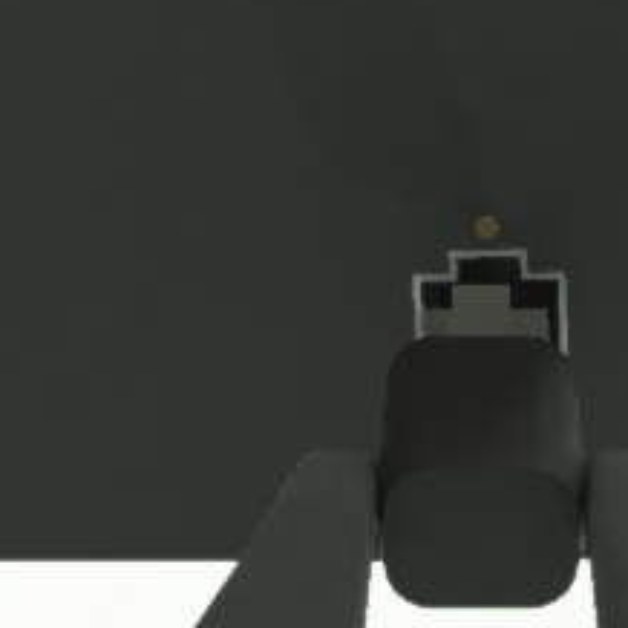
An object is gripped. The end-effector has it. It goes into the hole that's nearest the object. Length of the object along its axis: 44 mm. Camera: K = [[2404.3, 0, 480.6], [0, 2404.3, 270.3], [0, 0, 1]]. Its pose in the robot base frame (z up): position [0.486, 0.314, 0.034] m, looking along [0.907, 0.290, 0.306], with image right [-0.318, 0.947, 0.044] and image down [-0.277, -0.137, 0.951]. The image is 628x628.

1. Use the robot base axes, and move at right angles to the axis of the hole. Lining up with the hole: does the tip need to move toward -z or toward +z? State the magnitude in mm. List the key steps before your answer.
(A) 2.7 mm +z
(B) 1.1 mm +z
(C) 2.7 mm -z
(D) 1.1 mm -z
Move to the right ≈ 0.3 mm, along [-0.38, 0.88, 0.28]
Move further from the camera ≈ -1.2 mm, along [0.11, -0.25, 0.96]
z: 0.3 × 0.28 + -1.2 × 0.96 = -1.1 mm
=> D
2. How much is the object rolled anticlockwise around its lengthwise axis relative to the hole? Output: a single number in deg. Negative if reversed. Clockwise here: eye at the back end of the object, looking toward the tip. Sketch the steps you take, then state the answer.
Across its tip, its midline runs from x=415, y=344 to x=546, y=344
Matched to the hole, that would run from x=415, y=346 to x=546, y=341
So it's rolled about 2° clockwise
=> -2
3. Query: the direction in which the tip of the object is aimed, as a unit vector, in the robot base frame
[0.95, 0.32, 0.02]
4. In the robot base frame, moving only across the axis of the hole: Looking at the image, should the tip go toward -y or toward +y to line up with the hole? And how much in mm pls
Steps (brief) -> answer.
Move to the right ≈ 0.3 mm, along [-0.38, 0.88, 0.28]
Move further from the camera ≈ -1.2 mm, along [0.11, -0.25, 0.96]
y: 0.3 × 0.88 + -1.2 × -0.25 = 0.6 mm
=> +y, 0.6 mm
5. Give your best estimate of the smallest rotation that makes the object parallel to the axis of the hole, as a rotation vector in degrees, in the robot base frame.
[0, 1, 5]
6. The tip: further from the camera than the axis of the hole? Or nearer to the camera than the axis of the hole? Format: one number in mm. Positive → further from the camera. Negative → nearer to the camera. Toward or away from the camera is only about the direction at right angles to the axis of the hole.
1.2
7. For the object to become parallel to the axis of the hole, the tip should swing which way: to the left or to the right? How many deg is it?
Right, 5 deg
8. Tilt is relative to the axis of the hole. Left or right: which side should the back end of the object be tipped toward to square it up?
Left
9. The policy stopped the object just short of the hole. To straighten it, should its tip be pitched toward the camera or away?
Its tip should be pitched toward the camera.
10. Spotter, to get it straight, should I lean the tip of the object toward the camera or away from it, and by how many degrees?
Toward the camera, 2°
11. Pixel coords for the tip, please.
x=481, y=344
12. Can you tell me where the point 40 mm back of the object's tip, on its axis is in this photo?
x=481, y=520
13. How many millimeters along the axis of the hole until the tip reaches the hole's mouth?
3.7 mm
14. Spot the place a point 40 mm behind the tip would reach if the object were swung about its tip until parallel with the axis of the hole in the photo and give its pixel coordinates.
x=432, y=530
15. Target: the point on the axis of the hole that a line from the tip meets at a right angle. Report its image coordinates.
x=487, y=333
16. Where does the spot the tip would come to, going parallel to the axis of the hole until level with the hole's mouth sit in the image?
x=484, y=330
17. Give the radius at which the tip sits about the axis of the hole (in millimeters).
1.2 mm
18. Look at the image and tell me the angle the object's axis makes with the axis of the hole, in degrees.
5 deg
